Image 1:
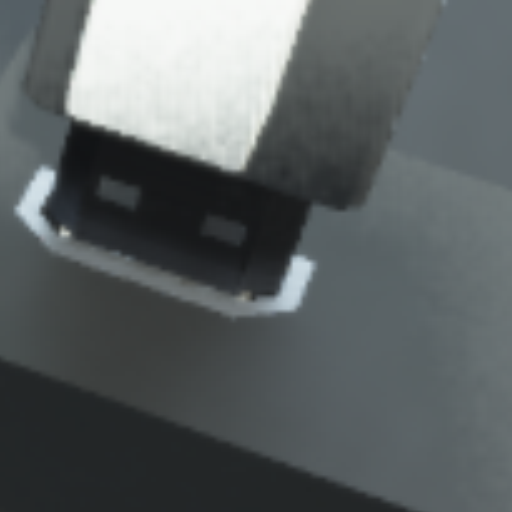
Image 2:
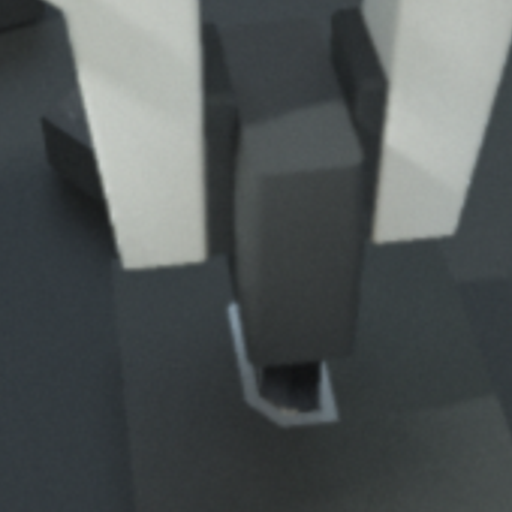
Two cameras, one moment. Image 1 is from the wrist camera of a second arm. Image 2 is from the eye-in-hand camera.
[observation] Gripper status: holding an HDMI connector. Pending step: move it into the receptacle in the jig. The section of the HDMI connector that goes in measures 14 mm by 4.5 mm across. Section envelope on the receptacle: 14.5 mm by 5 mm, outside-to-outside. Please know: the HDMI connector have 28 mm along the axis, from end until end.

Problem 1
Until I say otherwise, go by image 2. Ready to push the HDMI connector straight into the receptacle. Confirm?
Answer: Yes. It's lined up and straight, so push it straight in.
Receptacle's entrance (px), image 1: x=159, y=249
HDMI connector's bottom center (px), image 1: x=162, y=247
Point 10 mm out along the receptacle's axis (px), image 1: x=205, y=108
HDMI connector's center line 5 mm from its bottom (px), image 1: x=185, y=179
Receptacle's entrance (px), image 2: x=278, y=349
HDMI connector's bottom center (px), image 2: x=278, y=349
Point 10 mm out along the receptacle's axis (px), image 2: x=281, y=269
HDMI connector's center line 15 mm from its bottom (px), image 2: x=282, y=224
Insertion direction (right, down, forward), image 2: [0.06, 0.68, 0.73]
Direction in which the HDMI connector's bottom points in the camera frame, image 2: [0.06, 0.68, 0.73]
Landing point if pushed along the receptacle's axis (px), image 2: x=278, y=350
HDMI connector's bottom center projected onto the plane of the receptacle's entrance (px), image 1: x=162, y=250
